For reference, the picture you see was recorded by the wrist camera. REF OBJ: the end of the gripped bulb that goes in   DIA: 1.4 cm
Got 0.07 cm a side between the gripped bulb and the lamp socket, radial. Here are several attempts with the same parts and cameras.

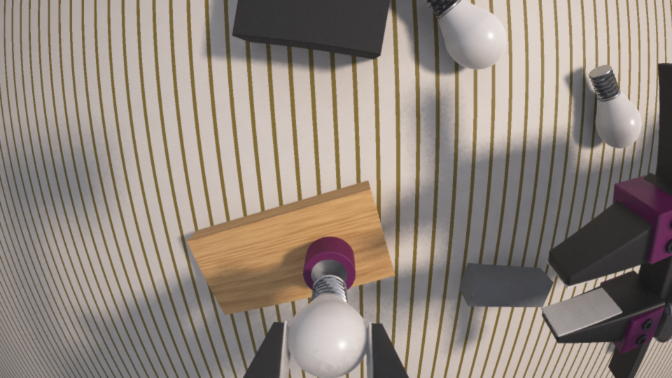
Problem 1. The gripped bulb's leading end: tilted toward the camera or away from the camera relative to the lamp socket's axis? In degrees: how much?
0 deg
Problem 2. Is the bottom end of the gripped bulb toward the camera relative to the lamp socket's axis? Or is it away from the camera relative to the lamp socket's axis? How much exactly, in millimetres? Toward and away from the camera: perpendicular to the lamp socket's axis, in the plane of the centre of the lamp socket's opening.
0.0 mm
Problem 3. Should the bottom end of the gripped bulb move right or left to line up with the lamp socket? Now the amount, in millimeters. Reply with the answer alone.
Left, 0.5 mm
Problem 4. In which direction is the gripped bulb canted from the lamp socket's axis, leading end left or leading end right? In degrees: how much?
0 deg

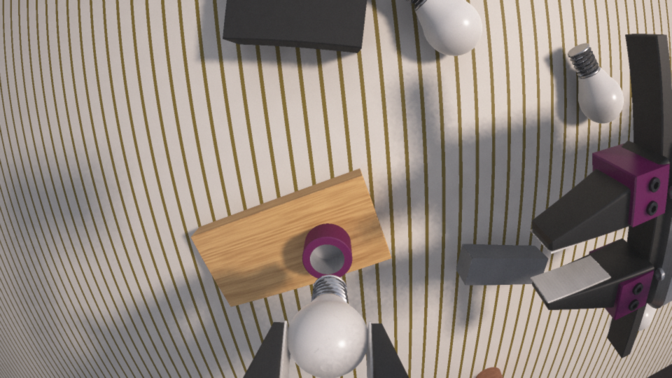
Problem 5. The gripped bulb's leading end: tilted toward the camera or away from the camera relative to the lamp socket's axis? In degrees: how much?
0 deg
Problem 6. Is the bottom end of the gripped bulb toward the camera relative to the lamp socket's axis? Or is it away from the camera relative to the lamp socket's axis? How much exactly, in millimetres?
Away, 2.3 mm
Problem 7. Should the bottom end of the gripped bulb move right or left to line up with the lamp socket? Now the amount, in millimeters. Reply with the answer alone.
Left, 1.6 mm
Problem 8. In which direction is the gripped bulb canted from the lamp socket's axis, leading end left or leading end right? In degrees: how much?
Right, 1 deg
